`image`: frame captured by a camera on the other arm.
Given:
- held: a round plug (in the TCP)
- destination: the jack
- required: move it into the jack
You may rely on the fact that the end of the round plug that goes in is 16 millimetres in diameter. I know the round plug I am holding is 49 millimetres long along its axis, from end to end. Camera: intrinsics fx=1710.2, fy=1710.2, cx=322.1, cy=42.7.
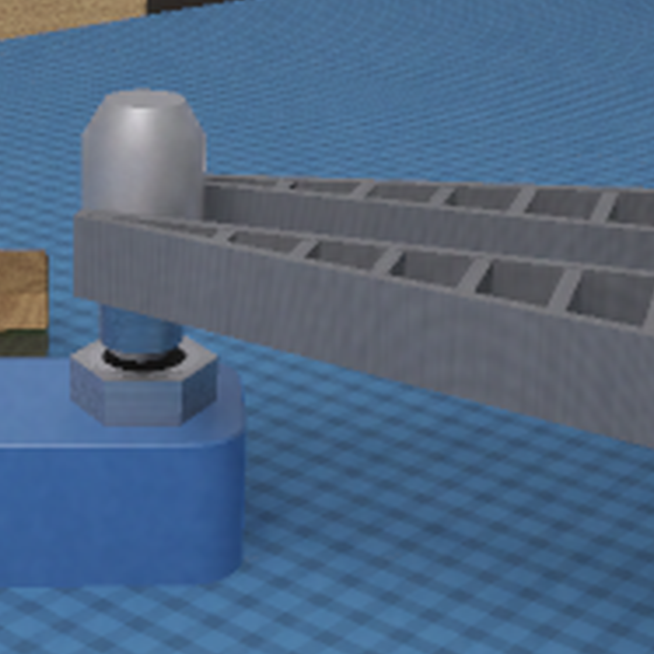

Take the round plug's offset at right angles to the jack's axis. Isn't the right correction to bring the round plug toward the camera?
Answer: No

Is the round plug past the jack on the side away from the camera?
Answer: No
